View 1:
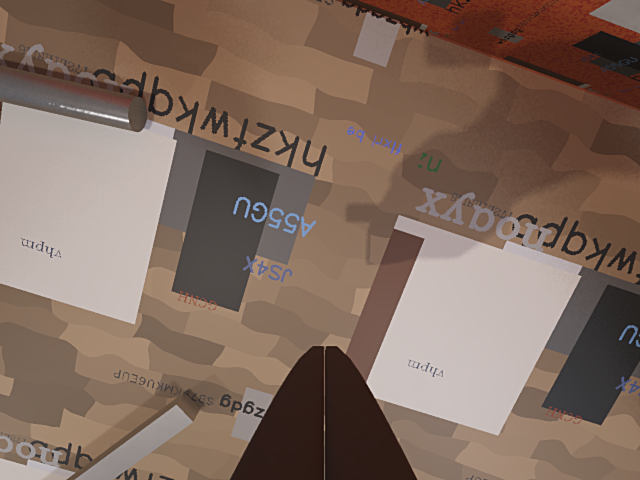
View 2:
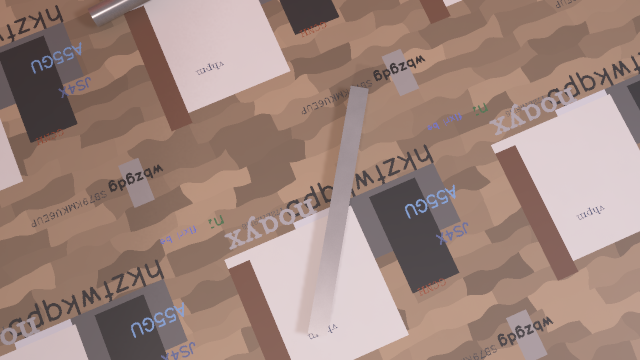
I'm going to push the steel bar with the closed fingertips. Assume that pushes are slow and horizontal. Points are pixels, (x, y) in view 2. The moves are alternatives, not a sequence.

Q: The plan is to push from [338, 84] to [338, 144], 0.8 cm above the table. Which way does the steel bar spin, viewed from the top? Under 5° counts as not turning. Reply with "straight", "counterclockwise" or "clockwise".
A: straight

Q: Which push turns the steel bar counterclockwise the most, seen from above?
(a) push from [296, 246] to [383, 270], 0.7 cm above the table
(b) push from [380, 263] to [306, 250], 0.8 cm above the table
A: (a)
